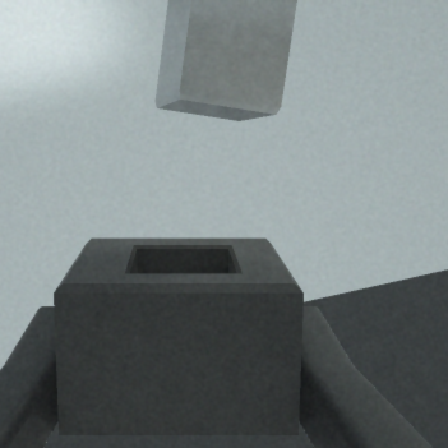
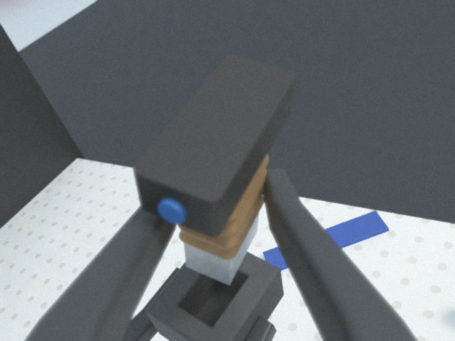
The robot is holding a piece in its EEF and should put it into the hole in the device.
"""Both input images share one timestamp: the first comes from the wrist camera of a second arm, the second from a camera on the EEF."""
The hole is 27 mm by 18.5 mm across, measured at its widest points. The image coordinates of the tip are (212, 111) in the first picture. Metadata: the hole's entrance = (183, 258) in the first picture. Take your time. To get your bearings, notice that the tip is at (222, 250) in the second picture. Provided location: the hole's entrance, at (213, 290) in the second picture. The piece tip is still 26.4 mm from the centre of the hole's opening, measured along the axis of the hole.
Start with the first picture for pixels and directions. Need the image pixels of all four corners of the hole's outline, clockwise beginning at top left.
(136, 245), (228, 245), (238, 273), (128, 273)
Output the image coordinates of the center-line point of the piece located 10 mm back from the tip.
(220, 56)
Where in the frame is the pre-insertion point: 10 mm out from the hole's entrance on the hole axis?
(183, 204)
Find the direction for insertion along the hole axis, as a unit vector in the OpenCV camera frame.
[0.00, 0.97, 0.24]
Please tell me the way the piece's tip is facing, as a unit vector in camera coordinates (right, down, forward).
[-0.14, 0.98, 0.15]
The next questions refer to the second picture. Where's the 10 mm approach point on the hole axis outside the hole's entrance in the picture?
(209, 278)
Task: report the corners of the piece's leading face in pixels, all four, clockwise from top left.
(217, 219), (255, 234), (229, 285), (188, 267)
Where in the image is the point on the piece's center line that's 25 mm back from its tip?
(223, 211)
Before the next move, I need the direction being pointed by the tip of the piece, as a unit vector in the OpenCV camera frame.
[-0.01, 0.68, 0.74]
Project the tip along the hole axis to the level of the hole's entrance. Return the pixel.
(232, 283)
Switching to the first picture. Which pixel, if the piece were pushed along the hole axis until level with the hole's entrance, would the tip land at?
(211, 251)
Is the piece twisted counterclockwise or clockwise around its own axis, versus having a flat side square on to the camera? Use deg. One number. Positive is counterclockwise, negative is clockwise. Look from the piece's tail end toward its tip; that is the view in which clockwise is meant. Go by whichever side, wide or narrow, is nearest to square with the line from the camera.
+12.3
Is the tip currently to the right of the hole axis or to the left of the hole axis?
Right
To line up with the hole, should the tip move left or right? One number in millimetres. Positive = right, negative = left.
-5
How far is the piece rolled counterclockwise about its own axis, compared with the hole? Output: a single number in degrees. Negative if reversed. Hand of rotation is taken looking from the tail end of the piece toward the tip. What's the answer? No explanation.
+10.3
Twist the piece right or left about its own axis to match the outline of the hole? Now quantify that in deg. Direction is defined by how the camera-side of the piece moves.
10.3° left
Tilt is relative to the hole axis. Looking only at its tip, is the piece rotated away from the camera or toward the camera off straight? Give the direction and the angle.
Toward the camera, 5.5°
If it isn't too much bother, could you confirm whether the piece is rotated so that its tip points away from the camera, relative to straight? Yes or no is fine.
No
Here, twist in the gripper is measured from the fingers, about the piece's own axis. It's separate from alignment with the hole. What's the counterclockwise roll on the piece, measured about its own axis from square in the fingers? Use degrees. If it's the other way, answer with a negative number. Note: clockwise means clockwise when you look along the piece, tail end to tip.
-25.3
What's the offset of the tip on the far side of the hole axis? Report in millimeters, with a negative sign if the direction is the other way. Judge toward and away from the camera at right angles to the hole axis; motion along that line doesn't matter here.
+7
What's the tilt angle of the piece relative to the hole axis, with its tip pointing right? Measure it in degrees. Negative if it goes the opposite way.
-7.7
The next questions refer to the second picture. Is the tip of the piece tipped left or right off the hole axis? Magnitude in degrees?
8.9° left
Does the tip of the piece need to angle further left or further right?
Further right
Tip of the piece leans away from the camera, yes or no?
Yes
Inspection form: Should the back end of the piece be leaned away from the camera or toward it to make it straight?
The back end should be leaned 3.0° away from the camera.
